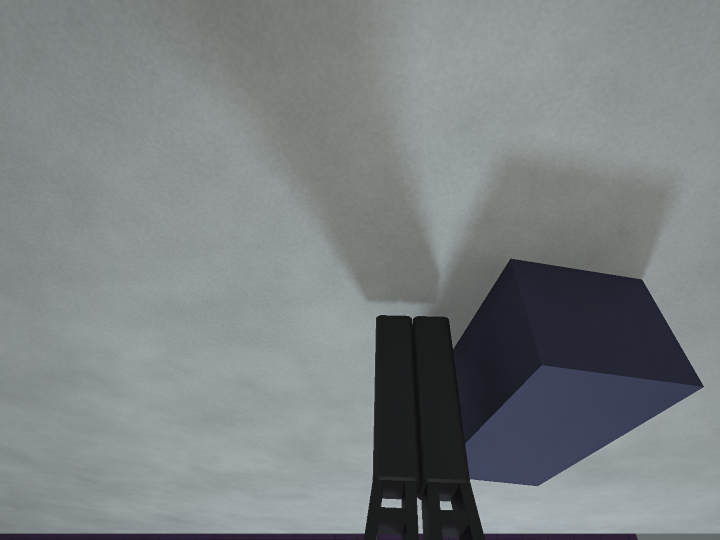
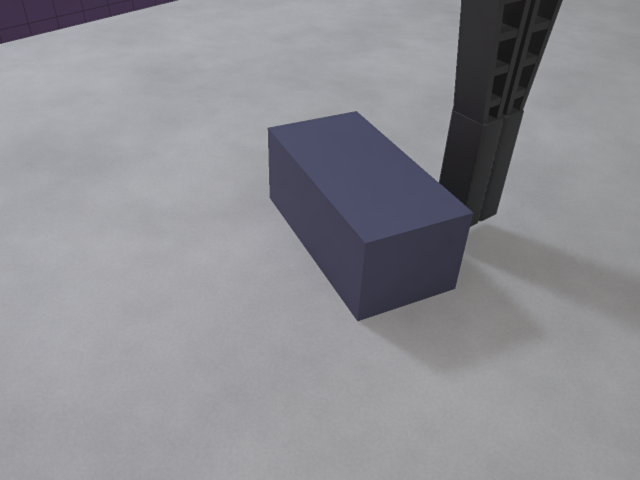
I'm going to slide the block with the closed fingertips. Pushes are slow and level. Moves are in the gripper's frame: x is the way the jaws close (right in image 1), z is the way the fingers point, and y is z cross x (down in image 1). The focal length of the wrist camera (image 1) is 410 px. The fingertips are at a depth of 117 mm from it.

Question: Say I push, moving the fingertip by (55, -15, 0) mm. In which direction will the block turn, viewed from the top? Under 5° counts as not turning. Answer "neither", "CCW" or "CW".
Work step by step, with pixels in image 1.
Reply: The push goes from (410, 330) to (634, 302).
In image 1, it goes mostly right.
The center of mass is at (526, 388). Projected to the push's height, it's at (521, 369).
The push's line passes above the center of mass.
Pushing right, above the center of mass, turns it clockwise.
Answer: CW
